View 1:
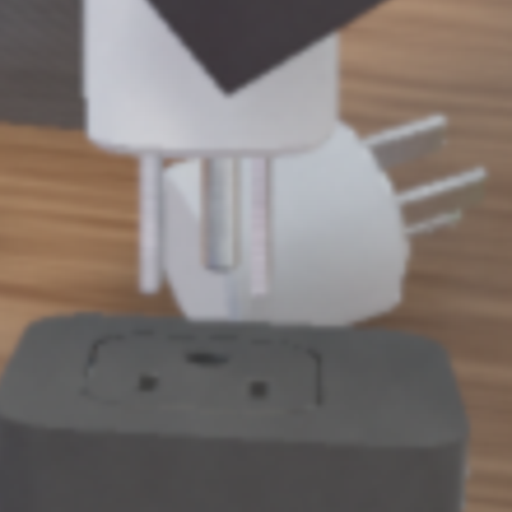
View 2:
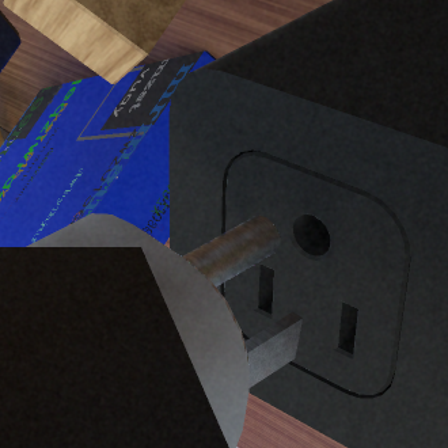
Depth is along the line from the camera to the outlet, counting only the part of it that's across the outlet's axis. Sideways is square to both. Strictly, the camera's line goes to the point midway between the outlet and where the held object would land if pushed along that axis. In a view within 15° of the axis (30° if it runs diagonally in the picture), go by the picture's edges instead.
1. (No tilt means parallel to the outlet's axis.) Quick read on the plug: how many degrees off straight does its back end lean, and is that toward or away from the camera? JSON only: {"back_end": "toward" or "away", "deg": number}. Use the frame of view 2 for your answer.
{"back_end": "away", "deg": 2}

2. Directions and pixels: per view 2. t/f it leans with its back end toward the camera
false

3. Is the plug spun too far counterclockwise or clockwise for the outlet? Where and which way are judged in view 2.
Clockwise

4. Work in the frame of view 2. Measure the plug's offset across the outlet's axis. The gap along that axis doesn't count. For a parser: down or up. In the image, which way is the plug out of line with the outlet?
up

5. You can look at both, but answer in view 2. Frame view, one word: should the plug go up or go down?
down

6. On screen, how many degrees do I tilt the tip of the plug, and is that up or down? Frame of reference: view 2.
2°, up

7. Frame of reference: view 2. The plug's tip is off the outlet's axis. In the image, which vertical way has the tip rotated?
Down

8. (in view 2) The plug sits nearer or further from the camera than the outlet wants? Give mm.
Nearer, 4 mm.

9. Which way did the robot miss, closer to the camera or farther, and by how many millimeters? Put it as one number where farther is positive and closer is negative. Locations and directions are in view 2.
-4 mm
